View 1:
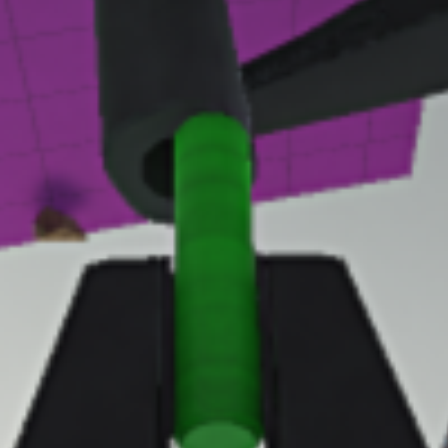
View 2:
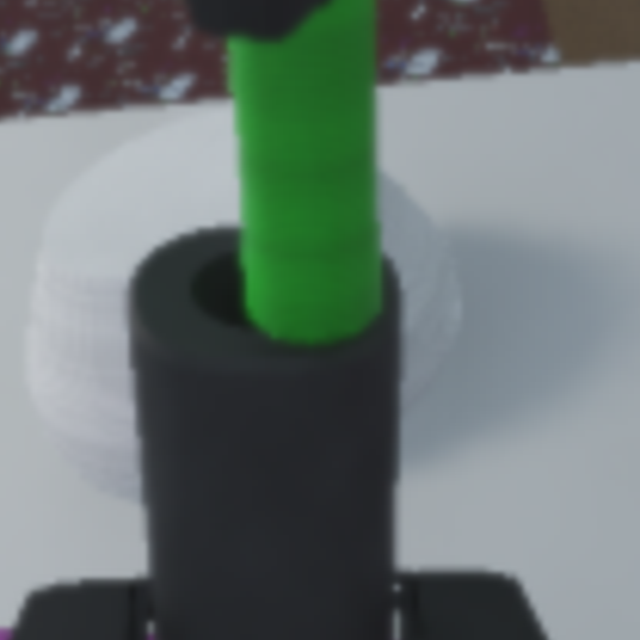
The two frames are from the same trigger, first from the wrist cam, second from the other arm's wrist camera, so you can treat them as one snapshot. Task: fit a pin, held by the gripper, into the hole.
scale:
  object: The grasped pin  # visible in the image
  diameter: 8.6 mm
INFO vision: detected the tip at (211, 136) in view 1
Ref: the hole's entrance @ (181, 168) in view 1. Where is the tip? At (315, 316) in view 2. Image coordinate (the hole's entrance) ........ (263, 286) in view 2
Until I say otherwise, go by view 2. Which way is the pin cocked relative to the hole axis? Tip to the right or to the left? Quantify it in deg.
right, 2 degrees
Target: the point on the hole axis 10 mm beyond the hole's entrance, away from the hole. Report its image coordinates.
(259, 155)
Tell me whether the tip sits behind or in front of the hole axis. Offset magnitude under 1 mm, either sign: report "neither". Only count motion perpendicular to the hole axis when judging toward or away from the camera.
in front
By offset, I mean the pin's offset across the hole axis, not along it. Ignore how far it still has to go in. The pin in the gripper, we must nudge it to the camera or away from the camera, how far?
Away from the camera, 6 mm.
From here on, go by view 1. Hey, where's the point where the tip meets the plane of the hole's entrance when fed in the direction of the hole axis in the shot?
(210, 130)
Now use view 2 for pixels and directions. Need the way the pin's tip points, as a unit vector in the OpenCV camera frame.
[0.06, 0.81, 0.59]
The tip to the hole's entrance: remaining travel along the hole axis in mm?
1 mm
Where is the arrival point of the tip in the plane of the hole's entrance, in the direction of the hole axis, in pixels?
(315, 333)
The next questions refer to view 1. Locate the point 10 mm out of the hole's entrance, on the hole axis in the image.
(188, 221)
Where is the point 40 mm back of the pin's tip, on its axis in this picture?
(218, 409)
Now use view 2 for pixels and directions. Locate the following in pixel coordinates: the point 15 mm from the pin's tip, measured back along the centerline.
(304, 96)
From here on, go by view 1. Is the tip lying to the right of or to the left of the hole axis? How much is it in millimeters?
right, 4 mm
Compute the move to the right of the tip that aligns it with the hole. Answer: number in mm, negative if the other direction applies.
-4
